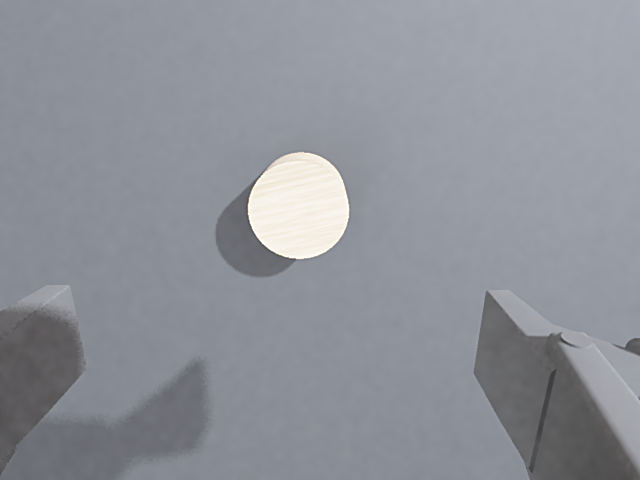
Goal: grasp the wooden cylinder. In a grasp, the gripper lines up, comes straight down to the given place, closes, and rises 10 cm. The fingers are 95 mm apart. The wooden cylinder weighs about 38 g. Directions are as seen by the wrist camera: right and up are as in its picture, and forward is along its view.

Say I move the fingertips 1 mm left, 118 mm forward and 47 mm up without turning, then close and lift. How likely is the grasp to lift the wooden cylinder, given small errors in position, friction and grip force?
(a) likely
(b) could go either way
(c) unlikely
a

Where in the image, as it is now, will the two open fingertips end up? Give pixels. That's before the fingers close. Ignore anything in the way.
[208, 189] and [390, 191]

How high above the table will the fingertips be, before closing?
19 mm

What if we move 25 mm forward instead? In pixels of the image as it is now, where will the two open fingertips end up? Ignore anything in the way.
[128, 310] and [446, 314]

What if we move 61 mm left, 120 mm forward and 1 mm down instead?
[95, 282] and [275, 284]

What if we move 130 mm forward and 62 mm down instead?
[216, 390] and [388, 392]
